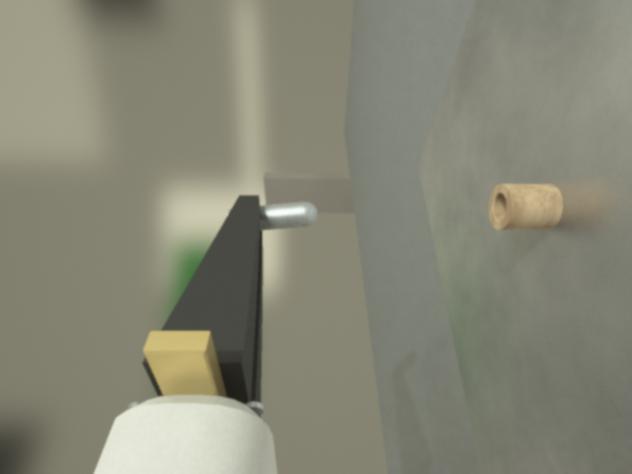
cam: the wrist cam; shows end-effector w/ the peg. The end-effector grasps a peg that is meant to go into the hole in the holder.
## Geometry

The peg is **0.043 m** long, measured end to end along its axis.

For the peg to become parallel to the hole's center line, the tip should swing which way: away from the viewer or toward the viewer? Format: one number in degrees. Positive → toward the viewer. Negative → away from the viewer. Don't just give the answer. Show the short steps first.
If it were straight, the peg would be seen about 89° from end-on
It's seen about 99° from end-on
Its tail end leans 99 - 89 = 10° away from the viewer, so its tip points toward the viewer
=> -10

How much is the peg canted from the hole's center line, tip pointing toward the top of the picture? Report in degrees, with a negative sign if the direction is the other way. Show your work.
Tip at (317, 213)
20 mm back along its center line: (277, 216)
If it were straight, that would be at (275, 212)
The difference has a component of 3.9 px toward the bottom of the picture
At about 2.06 px/mm, that's 3.9 / 2.06 = 1.9 mm
Its tail end leans asin(1.9 / 20) = 5° that way, so its tip points toward the top of the picture
=> +5

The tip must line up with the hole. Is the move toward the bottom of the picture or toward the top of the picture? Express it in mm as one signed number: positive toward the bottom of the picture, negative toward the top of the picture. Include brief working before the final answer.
Tip at (317, 213), hole at (499, 206)
Gap along the axis ≈ 87.2 mm
Pushed straight in, it lands at (496, 214)
Its miss has a component of 7.4 px toward the bottom of the picture
Scale that way ≈ 2.08 px/mm
Offset = 7.4 / 2.08 = 3.6 mm
=> -3.6

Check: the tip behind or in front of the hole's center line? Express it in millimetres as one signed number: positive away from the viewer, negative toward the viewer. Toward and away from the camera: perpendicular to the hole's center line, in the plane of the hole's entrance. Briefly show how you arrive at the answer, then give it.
Tip at (317, 213), hole at (499, 206)
Gap along the axis ≈ 87.2 mm
Pushed straight in, it lands at (496, 214)
Its miss has a component of 2.3 px away from the viewer
Scale that way ≈ 1.02 px/mm
Offset = 2.3 / 1.02 = 2.3 mm
=> +2.3
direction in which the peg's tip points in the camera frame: [0.98, -0.08, -0.16]
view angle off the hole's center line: 63°
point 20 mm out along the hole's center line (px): (457, 206)
